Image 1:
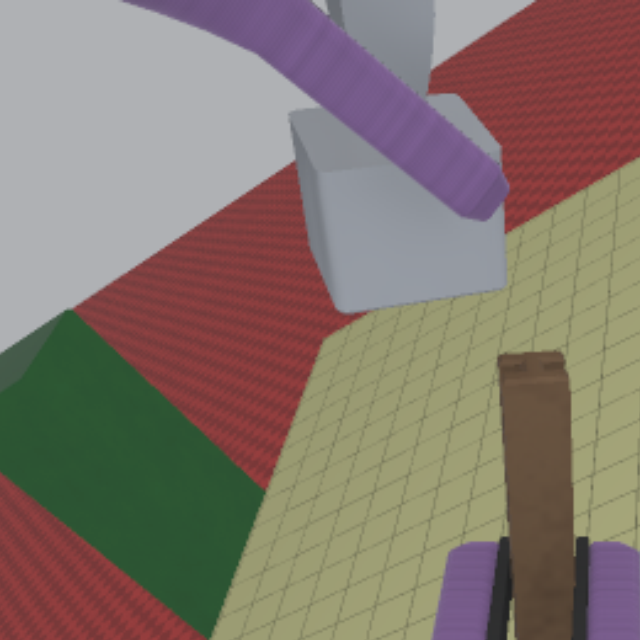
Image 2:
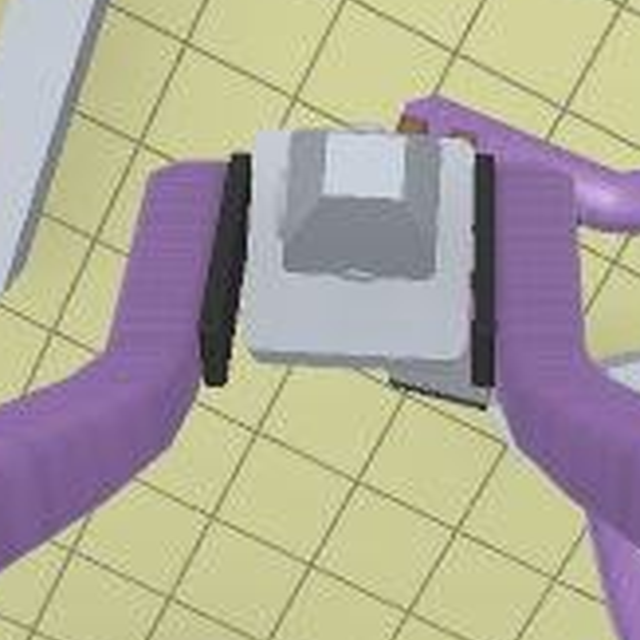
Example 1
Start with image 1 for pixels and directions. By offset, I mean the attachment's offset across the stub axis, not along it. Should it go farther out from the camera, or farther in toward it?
Farther in toward the camera, 1.8 mm.
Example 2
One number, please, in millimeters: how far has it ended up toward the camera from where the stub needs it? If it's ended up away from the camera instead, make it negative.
-1.8 mm
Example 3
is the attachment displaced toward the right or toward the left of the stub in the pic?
toward the left
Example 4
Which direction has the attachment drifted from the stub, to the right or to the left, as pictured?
It has drifted to the left.
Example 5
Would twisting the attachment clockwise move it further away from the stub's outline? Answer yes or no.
No
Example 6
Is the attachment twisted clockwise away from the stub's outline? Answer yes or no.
No
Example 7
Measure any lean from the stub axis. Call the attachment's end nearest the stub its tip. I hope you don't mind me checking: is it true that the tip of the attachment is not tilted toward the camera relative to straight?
Yes
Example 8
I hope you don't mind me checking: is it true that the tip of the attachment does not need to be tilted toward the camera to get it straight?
No
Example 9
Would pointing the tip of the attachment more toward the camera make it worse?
No
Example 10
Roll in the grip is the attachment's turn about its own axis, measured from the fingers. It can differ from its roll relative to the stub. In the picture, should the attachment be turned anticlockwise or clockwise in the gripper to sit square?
anticlockwise
